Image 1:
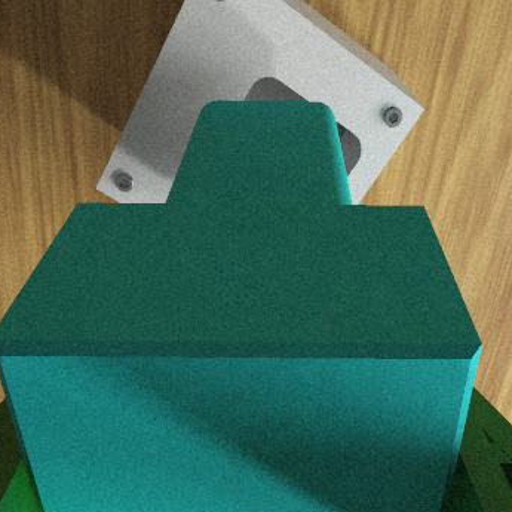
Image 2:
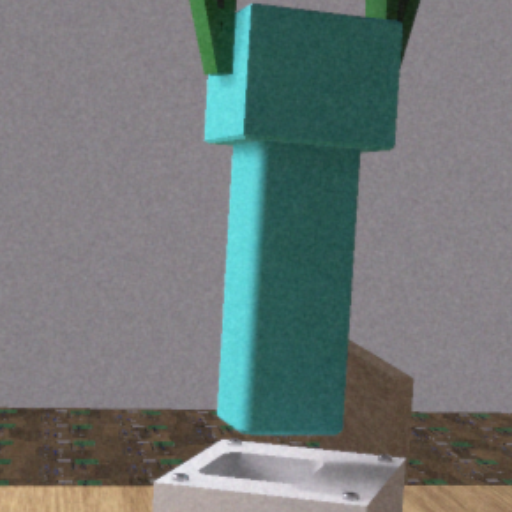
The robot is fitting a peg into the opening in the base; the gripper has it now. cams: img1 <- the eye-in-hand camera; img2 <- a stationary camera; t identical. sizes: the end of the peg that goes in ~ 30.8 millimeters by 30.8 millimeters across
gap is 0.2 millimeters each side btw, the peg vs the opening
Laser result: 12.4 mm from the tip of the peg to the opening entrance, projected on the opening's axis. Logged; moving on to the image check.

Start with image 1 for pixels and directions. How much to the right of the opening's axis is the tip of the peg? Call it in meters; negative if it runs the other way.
-0.0036
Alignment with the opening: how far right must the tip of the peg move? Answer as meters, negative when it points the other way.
0.0036
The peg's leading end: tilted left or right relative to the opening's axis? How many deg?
Right, 1.2 degrees
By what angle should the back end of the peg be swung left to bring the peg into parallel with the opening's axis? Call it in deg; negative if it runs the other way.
-1.2
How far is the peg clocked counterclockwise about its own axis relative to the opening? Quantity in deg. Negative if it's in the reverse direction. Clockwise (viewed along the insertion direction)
32.5
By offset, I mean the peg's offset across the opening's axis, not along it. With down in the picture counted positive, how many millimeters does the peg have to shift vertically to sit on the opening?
2.0 mm
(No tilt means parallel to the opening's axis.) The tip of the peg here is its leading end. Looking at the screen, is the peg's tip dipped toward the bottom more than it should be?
No
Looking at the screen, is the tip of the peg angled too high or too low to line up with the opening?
Too high
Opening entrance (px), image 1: (282, 164)
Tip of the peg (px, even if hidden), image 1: (267, 171)
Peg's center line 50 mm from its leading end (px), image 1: (261, 261)
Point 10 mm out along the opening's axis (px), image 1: (282, 176)
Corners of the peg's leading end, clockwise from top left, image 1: (202, 104), (330, 106), (325, 230), (210, 229)
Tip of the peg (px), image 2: (278, 426)
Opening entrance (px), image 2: (262, 467)
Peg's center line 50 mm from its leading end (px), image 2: (289, 252)
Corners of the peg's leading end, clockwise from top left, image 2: (218, 417), (309, 418), (341, 435), (244, 435)
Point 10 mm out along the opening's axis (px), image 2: (264, 433)
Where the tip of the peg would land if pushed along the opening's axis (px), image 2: (276, 468)
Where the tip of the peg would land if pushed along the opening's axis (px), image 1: (267, 156)
